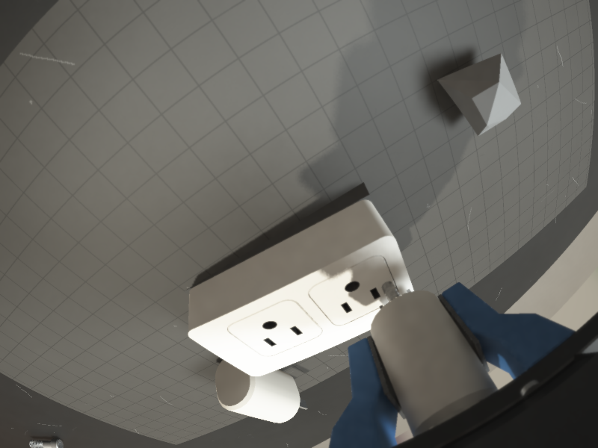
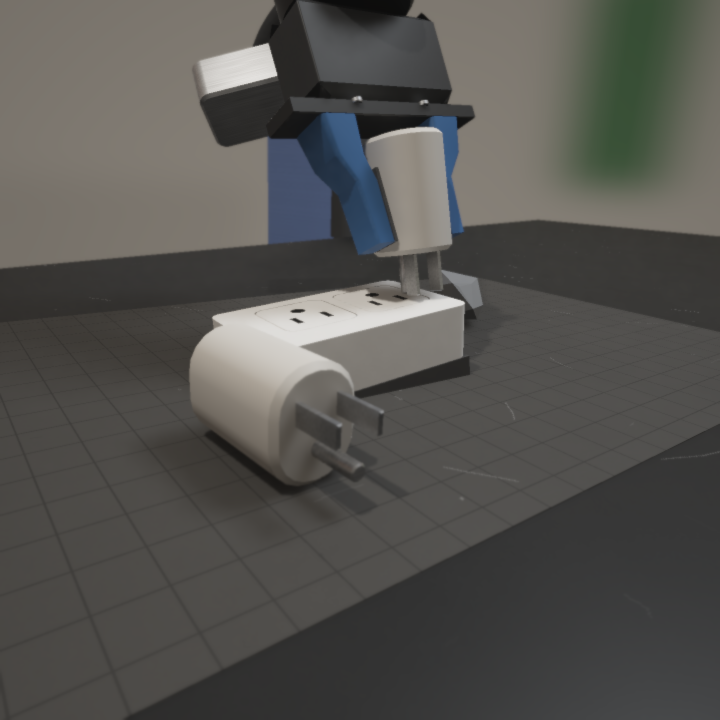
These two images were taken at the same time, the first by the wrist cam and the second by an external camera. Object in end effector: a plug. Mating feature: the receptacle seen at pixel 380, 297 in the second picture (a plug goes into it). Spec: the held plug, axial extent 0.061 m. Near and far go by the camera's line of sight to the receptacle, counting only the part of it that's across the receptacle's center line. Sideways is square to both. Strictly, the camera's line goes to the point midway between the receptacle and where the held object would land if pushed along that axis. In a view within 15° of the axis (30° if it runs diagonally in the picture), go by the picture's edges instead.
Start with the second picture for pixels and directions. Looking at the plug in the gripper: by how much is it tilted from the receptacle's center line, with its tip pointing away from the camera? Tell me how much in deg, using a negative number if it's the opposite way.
-9
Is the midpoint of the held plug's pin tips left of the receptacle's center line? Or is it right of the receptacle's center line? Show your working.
Tip at x=416, y=292, receptacle at x=380, y=297
Gap along the axis ≈ 1.6 mm
Pushed straight in, it lands at x=416, y=296
Its miss has a component of 36.4 px right
Scale that way ≈ 2.43 px/mm
Offset = 36.4 / 2.43 = 15.0 mm
Answer: right
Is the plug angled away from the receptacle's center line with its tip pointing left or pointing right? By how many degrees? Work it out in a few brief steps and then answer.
Tip at x=416, y=292
50 mm back along its center line: x=403, y=166
If it were straight, that would be at x=416, y=164
The difference has a component of 12.3 px left
At about 2.6 px/mm, that's 12.3 / 2.6 = 4.7 mm
Its rear end leans asin(4.7 / 50) = 5° that way, so its tip points right
Answer: right, 5 deg
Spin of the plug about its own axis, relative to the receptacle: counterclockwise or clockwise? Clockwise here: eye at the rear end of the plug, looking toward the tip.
counterclockwise
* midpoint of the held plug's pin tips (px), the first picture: x=392, y=294
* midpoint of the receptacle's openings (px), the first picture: x=357, y=294
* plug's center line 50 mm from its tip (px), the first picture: x=447, y=395
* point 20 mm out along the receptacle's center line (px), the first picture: x=374, y=336
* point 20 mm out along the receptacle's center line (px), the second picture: x=379, y=249
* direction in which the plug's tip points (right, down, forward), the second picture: [0.12, 0.97, 0.20]
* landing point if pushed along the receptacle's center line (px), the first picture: x=390, y=291
